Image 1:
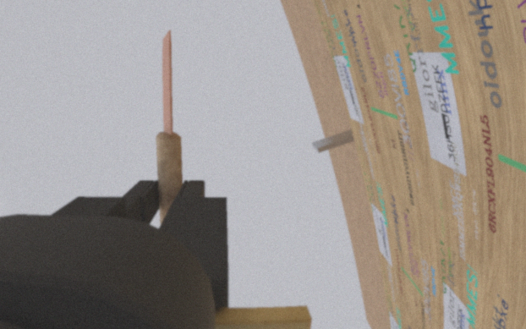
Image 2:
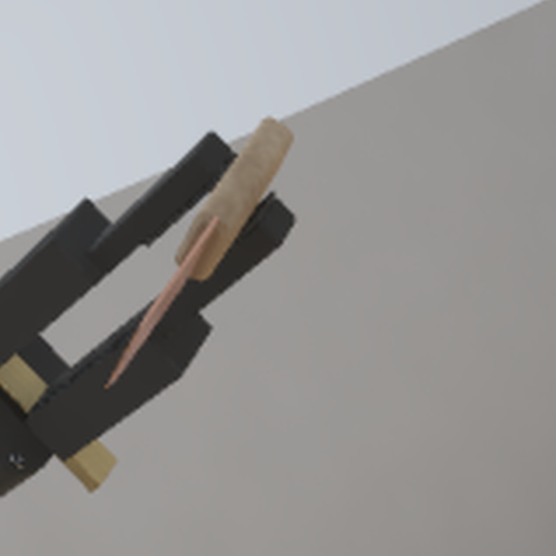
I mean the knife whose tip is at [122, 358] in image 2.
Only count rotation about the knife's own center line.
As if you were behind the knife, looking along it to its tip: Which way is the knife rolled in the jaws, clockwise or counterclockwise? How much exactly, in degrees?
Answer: Clockwise, 17°
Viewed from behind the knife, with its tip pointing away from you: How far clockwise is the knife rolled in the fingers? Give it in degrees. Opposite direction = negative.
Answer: 17
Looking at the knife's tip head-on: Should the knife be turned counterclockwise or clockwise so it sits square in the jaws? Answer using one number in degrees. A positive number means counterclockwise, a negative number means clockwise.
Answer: -17
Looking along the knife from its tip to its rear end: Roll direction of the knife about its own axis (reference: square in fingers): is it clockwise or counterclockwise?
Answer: Counterclockwise
